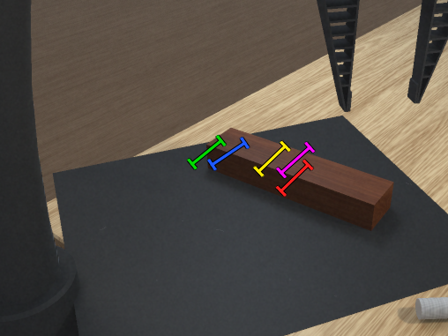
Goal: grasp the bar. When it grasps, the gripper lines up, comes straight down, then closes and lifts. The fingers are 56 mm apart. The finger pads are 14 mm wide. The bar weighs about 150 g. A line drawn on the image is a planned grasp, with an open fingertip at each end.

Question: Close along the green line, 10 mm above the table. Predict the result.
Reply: The fingers miss it, and close on air.
